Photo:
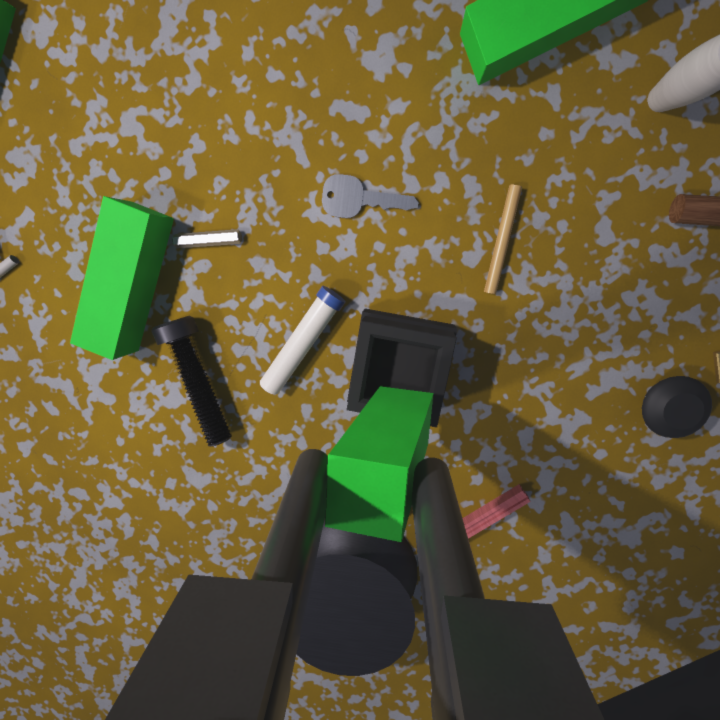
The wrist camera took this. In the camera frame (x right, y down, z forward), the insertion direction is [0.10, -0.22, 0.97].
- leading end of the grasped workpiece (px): (404, 414)
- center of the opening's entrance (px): (399, 375)
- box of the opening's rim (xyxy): [362, 338, 438, 411]
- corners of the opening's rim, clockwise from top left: (373, 338), (438, 349), (425, 411), (362, 399)
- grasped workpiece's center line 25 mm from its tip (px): (396, 432)
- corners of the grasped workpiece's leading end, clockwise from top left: (380, 386), (433, 393), (428, 443), (376, 435)
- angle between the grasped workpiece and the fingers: 11.4°
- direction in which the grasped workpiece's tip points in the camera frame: [0.24, -0.21, 0.95]
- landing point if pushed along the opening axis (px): (404, 407)
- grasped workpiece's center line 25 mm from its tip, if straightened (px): (403, 433)
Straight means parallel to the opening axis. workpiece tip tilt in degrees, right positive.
8.0
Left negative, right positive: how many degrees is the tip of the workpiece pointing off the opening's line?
8.0°
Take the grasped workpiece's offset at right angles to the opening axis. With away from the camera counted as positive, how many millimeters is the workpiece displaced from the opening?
18 mm
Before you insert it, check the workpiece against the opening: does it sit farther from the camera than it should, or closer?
Farther
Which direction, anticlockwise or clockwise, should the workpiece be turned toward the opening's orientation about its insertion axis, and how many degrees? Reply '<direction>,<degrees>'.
clockwise,6.0
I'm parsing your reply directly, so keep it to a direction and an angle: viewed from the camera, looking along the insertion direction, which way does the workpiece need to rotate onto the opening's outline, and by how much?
clockwise 6.0°
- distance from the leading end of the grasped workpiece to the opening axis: 18 mm
